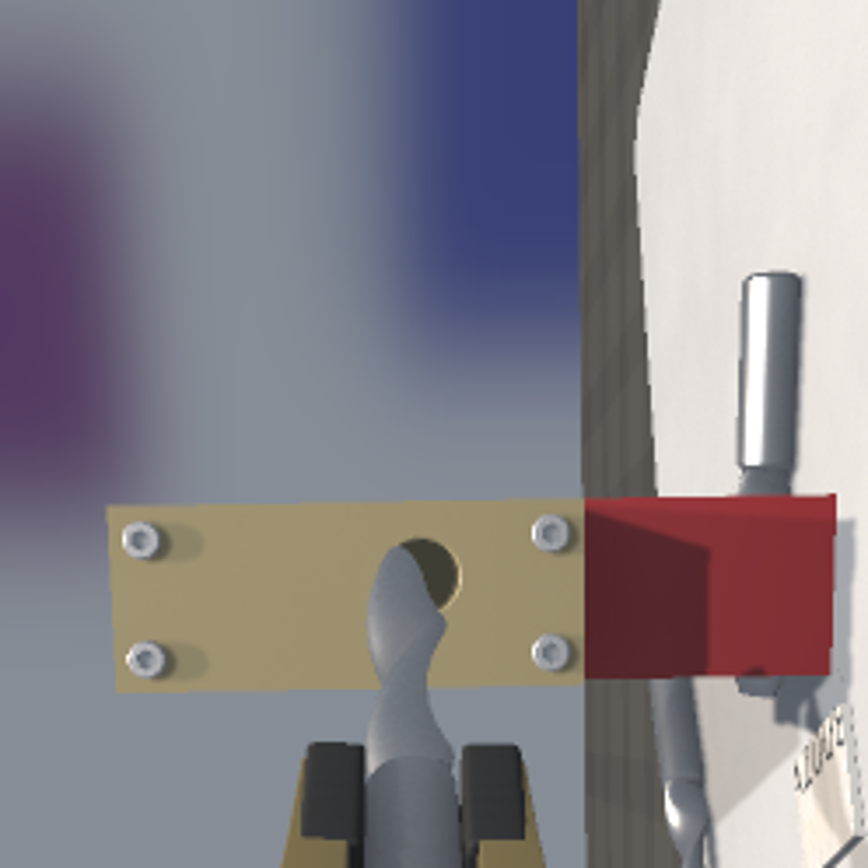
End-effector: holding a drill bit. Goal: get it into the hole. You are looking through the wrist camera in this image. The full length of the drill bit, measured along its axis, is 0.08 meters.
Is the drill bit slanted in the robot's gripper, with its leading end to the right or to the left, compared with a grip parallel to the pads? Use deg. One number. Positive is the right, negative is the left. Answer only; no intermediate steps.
-1
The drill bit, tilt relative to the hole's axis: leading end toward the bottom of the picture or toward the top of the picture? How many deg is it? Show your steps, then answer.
Leading end at (405, 578)
50 mm back along its center line: (411, 817)
If it were straight, that would be at (408, 581)
The difference has a component of 241.8 px toward the bottom of the picture
At about 8.81 px/mm, that's 241.8 / 8.81 = 27.4 mm
Its tail end leans asin(27.4 / 50) = 33° that way, so its leading end points toward the top of the picture
Final answer: Up, 33°
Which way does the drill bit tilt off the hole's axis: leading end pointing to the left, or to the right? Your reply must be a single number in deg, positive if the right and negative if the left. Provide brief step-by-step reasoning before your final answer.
Leading end at (405, 578)
50 mm back along its center line: (411, 817)
If it were straight, that would be at (408, 581)
The difference has a component of 4.1 px to the right
At about 8.82 px/mm, that's 4.1 / 8.82 = 0.5 mm
Its tail end leans asin(0.5 / 50) = 1° that way, so its leading end points to the left
Final answer: -1
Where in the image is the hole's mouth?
(422, 576)
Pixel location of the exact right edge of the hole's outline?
(459, 576)
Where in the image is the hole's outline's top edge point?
(422, 539)
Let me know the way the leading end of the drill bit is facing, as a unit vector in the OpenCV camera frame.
[-0.02, -0.69, 0.73]
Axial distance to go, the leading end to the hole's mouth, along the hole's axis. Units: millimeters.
Can't tell exactly when looking along the axis: about 25 to 50 mm. A side view would settle it.
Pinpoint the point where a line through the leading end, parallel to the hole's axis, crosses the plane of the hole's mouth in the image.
(404, 576)
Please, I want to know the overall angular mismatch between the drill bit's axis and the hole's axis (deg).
33°
